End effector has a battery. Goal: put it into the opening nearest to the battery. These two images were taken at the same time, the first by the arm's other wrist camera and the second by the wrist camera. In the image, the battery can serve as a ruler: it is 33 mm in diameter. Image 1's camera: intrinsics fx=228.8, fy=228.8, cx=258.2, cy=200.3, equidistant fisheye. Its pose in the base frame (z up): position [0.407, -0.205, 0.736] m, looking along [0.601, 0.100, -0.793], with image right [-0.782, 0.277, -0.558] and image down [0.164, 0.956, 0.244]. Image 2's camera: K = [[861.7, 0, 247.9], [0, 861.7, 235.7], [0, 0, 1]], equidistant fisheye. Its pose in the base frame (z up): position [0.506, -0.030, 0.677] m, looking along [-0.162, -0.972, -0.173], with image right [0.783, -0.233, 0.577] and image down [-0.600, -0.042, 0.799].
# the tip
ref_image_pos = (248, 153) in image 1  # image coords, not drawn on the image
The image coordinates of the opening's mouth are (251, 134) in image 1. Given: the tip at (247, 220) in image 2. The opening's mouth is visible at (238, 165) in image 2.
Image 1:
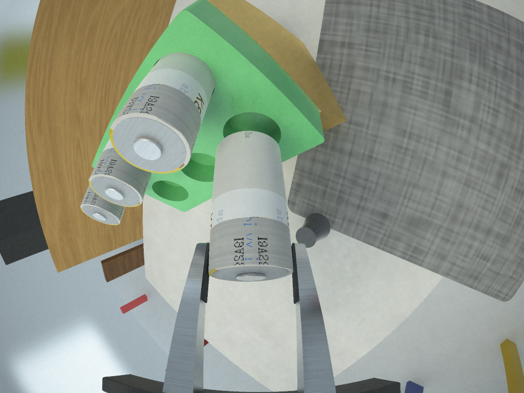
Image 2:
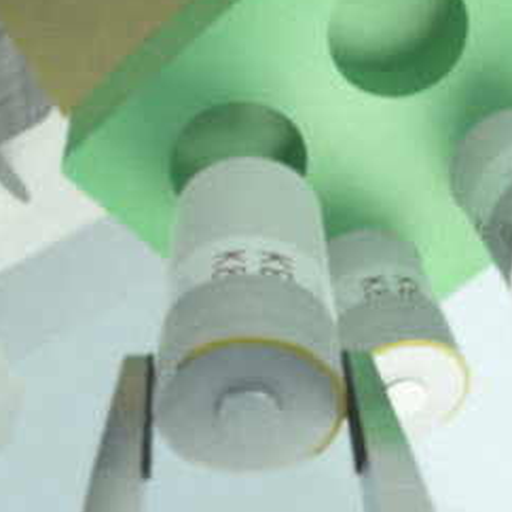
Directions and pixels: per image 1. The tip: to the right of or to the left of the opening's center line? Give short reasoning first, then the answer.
Tip at (248, 153), opening at (251, 134)
Gap along the axis ≈ 18.5 mm
Pushed straight in, it lands at (251, 129)
Its miss has a component of 1.5 px to the left
Scale that way ≈ 1.75 px/mm
Offset = 1.5 / 1.75 = 0.9 mm
Answer: Left

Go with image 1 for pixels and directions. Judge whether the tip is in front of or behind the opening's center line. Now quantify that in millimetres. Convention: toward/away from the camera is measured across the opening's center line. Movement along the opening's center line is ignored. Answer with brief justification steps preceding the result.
Image 1: tip at (248, 153), opening at (251, 134)
Image 2: tip at (247, 220), opening at (238, 165)
Let g be the gap along the axis, d the offset away from image 1's camera, and s the offset to the right in image 1
s ≈ -0.8 mm
In image 1 it looks 9.8 mm out along the axis: 0.69 g + 0.72 d = 9.8
In image 2 it looks 12.7 mm out along the axis: 0.48 g - 0.84 d - 0.25 s = 12.7
Solving: g = 18.6 mm, d = -4.2 mm
Answer: 4.2 mm in front
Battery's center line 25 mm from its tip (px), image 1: (248, 195)
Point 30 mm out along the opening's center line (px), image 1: (247, 176)
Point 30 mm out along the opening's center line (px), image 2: (251, 232)
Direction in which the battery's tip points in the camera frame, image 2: [-0.01, -0.54, 0.84]
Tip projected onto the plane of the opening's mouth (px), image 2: (239, 180)

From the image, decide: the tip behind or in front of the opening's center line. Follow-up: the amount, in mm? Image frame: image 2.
4.3 mm behind

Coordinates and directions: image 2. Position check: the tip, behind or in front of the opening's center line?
Behind
